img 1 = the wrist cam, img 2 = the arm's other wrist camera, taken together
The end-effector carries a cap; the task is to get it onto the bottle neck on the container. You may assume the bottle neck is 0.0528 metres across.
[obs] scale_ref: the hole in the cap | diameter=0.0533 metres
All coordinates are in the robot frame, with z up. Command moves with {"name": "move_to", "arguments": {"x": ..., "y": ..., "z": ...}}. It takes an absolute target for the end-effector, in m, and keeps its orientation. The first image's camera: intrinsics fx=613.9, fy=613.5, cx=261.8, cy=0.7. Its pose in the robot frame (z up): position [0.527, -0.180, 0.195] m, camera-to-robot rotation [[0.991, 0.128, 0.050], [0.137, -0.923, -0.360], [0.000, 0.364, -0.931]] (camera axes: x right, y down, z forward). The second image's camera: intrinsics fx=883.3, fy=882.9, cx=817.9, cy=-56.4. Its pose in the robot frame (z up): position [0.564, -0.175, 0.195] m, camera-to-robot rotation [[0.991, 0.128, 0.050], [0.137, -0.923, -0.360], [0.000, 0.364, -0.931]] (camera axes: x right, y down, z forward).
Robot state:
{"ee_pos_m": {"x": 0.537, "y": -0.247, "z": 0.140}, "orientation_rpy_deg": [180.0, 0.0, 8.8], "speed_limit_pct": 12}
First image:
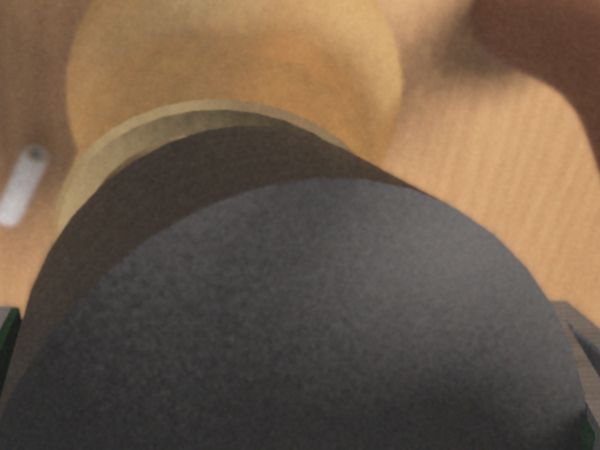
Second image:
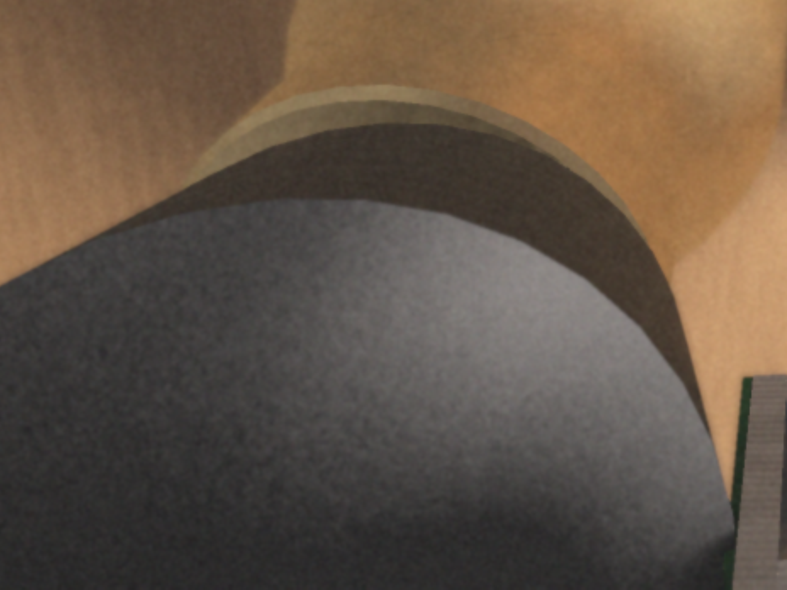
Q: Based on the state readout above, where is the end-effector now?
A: {"x": 0.537, "y": -0.247, "z": 0.140}
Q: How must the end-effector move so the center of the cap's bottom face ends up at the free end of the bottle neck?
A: {"name": "move_to", "arguments": {"x": 0.533, "y": -0.247, "z": 0.125}}
